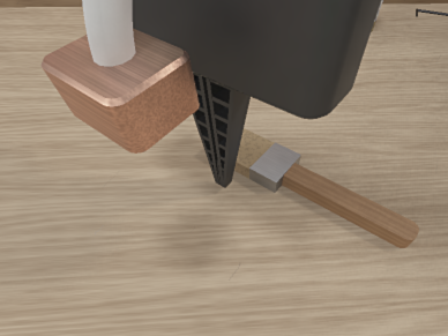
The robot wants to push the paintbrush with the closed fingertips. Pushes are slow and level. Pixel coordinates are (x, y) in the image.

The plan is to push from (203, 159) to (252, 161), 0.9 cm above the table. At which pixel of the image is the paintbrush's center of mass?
(289, 174)

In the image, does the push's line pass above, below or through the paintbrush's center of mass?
Above it

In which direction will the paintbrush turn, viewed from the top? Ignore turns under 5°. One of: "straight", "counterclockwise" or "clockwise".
clockwise
